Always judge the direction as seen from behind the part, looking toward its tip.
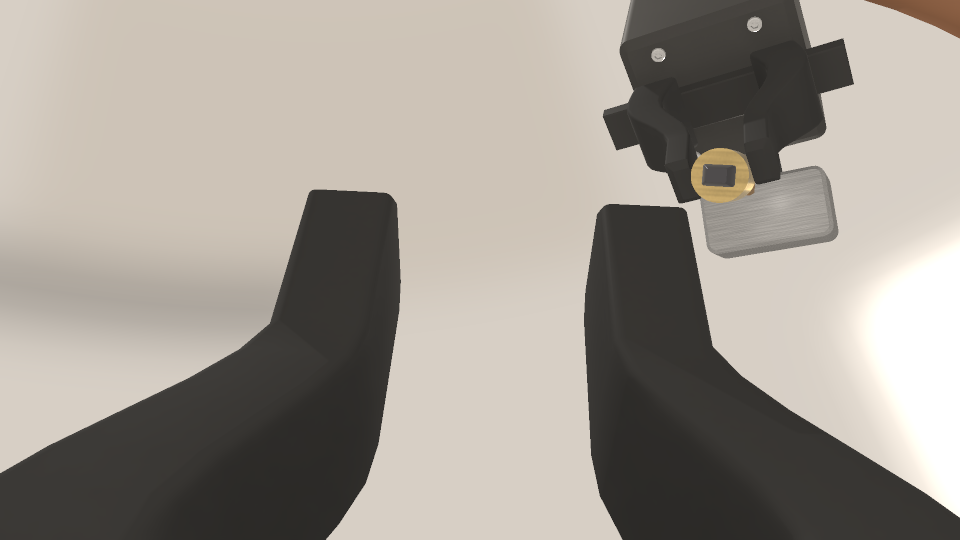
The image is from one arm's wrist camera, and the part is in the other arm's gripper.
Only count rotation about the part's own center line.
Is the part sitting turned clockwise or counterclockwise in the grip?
Counterclockwise
